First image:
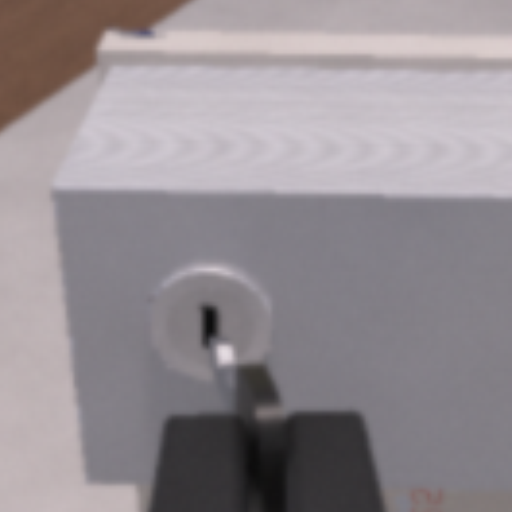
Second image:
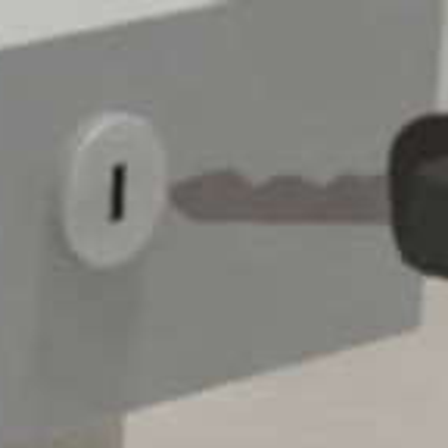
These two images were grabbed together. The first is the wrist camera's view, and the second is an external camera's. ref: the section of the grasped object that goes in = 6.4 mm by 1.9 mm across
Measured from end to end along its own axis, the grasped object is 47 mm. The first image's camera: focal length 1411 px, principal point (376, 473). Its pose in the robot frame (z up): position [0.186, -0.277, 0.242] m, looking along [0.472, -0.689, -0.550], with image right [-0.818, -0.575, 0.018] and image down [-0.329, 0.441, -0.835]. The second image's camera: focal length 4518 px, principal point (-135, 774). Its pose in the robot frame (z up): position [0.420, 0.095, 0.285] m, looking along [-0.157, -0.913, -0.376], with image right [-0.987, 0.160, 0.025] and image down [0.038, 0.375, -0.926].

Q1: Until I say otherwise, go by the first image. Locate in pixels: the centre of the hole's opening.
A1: (210, 327)
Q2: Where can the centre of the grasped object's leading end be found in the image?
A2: (215, 344)
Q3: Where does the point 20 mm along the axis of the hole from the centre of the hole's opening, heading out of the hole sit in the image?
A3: (194, 399)
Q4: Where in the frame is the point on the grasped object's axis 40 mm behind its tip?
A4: (264, 461)
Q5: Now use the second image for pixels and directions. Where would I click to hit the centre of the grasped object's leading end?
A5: (172, 193)
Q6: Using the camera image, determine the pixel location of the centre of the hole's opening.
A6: (117, 192)
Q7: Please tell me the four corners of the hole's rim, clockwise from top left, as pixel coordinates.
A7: (111, 165), (125, 162), (123, 220), (109, 223)
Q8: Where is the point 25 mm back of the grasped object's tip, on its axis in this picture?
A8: (366, 194)
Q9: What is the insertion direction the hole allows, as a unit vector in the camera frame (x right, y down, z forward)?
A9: [-0.70, -0.29, 0.66]
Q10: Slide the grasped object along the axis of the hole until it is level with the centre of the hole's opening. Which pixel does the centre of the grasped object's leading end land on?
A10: (126, 180)
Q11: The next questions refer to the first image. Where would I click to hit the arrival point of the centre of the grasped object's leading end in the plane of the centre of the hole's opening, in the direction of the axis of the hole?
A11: (220, 319)
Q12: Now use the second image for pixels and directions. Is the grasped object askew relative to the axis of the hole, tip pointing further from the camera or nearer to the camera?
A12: Nearer
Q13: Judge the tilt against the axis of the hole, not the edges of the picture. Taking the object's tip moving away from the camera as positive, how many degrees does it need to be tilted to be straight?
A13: 10°
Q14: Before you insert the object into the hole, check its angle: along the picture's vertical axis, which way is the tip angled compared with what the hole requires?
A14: Down
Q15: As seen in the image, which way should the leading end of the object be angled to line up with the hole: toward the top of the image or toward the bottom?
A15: top
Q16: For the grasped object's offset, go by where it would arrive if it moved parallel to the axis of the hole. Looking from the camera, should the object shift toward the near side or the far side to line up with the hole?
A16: Near side
